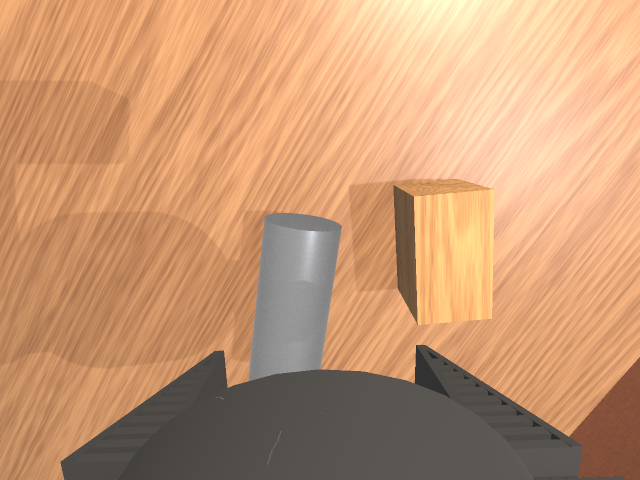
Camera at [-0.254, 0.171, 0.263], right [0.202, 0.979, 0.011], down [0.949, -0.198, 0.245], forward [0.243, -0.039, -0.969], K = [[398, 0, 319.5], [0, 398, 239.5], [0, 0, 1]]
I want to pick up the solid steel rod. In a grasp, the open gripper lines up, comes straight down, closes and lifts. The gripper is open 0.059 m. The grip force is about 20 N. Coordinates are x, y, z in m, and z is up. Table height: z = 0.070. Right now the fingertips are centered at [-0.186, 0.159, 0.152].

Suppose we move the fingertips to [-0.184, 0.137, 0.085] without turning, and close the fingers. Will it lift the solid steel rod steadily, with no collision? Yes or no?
Yes
